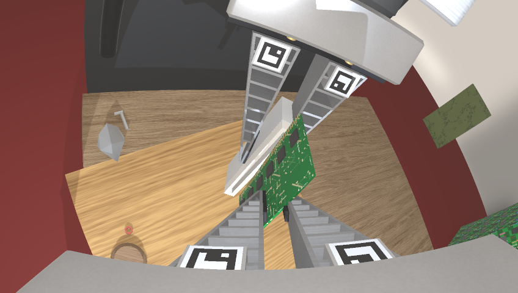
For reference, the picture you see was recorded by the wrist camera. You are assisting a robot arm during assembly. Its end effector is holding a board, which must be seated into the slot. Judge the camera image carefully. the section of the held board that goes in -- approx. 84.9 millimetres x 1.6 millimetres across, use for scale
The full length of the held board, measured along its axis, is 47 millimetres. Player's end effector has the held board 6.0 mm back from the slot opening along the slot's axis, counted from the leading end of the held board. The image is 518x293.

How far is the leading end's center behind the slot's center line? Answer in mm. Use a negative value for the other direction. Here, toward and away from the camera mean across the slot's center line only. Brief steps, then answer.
Leading end at (265, 160), slot at (253, 168)
Gap along the axis ≈ 6.0 mm
Pushed straight in, it lands at (266, 153)
Its miss has a component of 15.8 px toward the viewer
Scale that way ≈ 0.87 px/mm
Offset = 15.8 / 0.87 = 18.2 mm
Answer: -18.2
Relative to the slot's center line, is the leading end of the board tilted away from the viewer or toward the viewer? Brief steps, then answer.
If it were straight, the board would be seen about 52° from end-on
It's seen about 45° from end-on
Its tail end leans 52 - 45 = 7° toward the viewer, so its leading end points away from the viewer
Answer: away
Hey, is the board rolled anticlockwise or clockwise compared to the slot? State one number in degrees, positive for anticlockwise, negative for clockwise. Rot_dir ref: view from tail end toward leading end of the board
2
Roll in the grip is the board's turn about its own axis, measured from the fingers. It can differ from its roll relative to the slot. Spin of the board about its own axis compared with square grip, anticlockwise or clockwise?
clockwise
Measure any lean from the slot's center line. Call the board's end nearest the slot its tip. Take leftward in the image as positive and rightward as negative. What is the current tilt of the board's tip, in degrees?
4°
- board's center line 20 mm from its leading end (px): (267, 183)
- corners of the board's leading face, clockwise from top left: (297, 115), (299, 116), (242, 194), (240, 193)
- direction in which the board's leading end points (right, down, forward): [-0.02, -0.67, 0.74]
